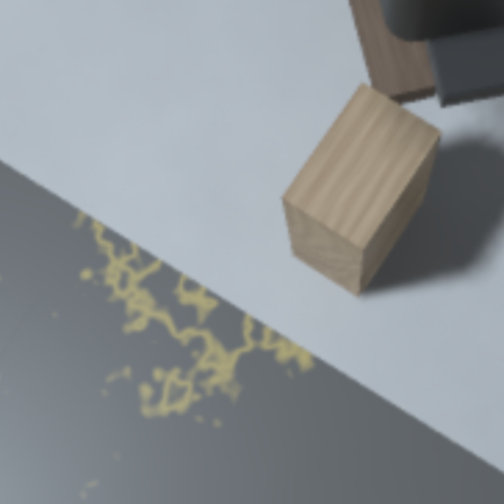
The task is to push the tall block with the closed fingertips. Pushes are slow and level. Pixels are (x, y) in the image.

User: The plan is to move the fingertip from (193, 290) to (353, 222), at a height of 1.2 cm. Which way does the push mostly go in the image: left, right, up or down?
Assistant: right

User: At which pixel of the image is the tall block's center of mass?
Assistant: (360, 199)

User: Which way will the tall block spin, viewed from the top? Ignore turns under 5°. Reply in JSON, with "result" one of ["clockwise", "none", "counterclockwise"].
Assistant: {"result": "none"}
